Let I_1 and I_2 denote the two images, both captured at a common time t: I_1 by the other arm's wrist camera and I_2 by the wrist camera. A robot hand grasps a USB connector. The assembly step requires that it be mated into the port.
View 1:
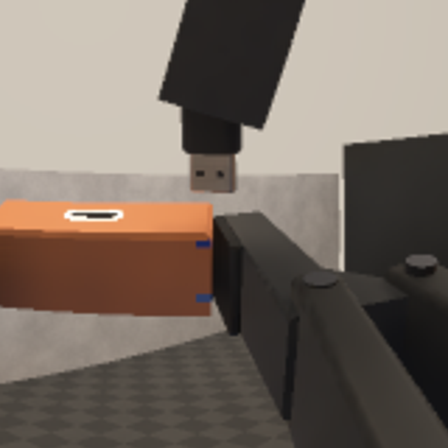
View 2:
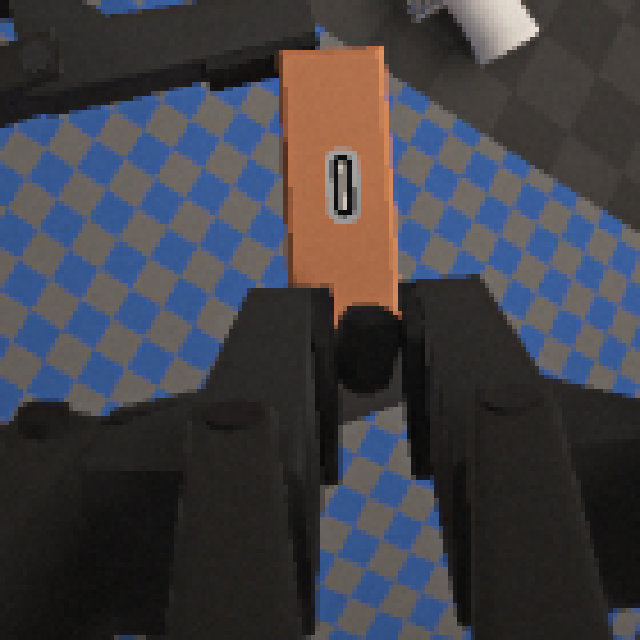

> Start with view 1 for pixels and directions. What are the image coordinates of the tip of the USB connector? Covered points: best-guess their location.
[212, 191]
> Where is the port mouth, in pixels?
[93, 215]
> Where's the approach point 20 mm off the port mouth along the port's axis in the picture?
[86, 107]
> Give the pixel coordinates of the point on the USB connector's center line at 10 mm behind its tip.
[211, 134]
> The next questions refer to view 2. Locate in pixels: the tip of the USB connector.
[351, 341]
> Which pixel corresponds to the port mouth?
[342, 185]
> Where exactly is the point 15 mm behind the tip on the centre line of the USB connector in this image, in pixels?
[365, 348]
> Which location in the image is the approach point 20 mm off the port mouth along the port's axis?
[339, 170]
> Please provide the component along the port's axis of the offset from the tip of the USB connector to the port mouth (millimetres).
4.6
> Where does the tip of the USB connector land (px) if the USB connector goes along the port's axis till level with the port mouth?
[351, 339]
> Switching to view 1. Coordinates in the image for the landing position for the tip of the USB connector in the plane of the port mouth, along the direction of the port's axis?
[212, 215]
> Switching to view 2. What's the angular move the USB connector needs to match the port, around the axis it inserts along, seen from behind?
17 degrees counterclockwise
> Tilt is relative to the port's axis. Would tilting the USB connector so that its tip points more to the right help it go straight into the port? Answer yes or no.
yes
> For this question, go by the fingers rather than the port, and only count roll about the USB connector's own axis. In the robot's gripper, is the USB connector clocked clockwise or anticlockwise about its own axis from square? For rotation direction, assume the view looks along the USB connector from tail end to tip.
Clockwise
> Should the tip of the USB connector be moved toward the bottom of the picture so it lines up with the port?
No
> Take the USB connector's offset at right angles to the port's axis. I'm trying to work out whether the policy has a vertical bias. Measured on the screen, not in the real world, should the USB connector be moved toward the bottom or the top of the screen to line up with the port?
Top
